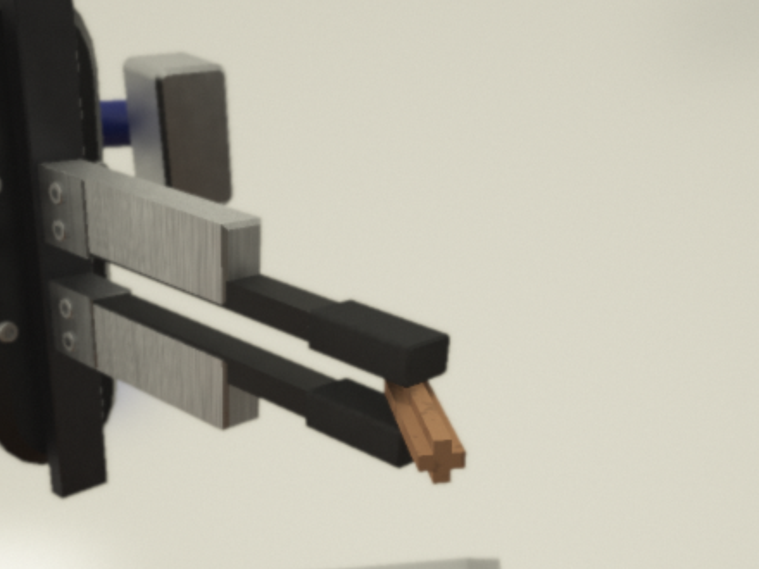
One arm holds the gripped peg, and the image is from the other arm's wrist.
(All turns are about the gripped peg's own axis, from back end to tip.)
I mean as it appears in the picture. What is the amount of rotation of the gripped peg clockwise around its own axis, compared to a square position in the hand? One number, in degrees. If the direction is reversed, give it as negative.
-5

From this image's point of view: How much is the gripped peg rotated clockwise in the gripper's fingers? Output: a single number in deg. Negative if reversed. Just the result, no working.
-5

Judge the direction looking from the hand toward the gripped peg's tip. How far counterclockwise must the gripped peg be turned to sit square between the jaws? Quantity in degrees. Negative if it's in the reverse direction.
+5

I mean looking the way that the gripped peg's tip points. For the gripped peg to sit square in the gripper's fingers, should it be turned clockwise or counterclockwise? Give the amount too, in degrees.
Counterclockwise, 5 degrees
